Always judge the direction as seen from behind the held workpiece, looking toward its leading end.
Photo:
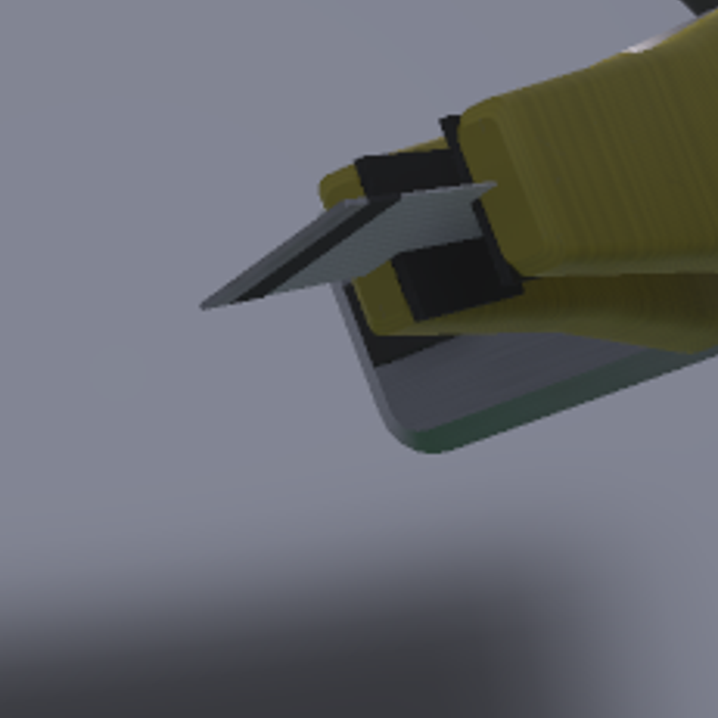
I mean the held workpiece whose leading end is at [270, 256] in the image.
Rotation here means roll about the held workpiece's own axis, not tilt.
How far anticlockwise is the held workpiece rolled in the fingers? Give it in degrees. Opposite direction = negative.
-10
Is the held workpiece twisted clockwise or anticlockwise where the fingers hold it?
Clockwise
